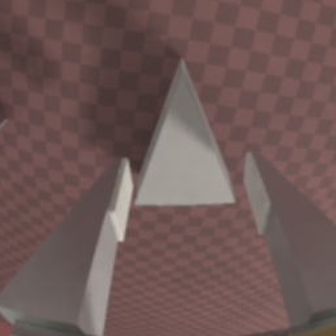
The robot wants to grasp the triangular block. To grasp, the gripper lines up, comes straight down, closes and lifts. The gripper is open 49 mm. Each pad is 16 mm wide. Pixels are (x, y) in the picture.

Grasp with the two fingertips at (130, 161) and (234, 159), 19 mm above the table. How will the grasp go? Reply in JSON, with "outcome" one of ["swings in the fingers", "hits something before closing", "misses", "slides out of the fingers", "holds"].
{"outcome": "holds"}
